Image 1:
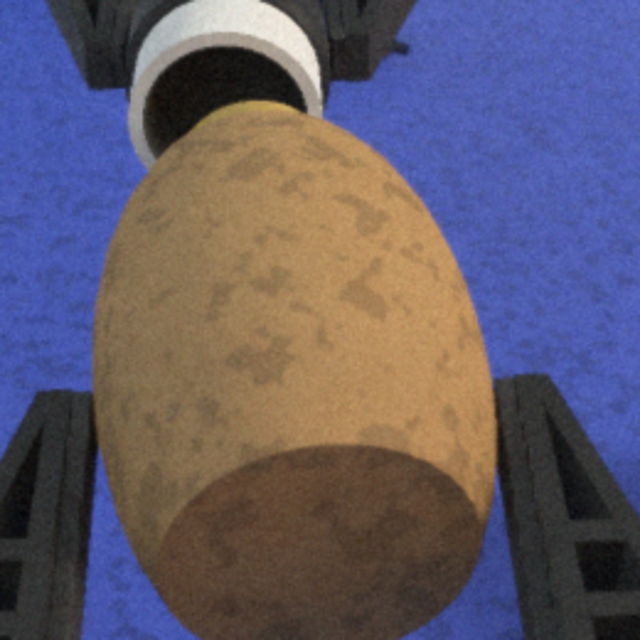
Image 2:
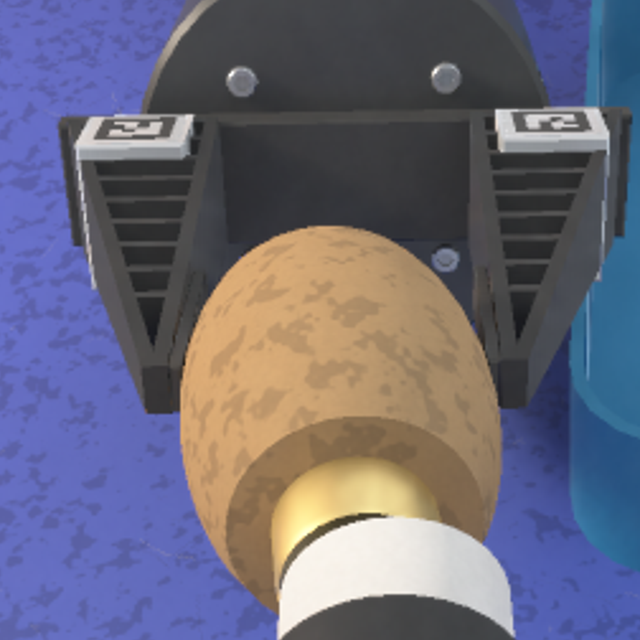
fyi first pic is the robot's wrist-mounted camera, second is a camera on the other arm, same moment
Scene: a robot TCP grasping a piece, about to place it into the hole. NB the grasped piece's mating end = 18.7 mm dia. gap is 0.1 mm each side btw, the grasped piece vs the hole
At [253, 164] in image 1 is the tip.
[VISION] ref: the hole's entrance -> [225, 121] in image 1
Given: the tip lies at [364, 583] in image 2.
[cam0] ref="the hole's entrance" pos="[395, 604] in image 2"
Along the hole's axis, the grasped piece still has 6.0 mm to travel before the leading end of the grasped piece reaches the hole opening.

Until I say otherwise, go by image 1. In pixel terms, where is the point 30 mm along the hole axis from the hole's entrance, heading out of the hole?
[220, 251]
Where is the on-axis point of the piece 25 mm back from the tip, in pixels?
[276, 302]
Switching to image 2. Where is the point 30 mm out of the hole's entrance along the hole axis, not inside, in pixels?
[392, 421]
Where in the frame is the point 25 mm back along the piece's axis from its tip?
[345, 459]
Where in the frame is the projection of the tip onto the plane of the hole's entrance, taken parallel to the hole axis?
[364, 624]
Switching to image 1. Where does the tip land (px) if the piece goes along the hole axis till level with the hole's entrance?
[253, 141]
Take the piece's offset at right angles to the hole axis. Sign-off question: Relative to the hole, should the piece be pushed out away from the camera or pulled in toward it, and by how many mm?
In toward the camera, 2.5 mm
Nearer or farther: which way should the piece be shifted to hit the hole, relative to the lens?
Nearer
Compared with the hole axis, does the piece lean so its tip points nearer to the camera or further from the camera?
Nearer
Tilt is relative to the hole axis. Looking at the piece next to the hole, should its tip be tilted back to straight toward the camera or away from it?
Its tip should be tilted back away from the camera.
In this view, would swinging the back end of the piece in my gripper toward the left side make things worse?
No
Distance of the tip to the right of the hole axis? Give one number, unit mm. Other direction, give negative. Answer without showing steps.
3.4
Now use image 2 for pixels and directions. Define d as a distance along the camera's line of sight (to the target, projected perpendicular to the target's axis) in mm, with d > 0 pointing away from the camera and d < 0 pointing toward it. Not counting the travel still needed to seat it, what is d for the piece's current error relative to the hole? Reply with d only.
2.8
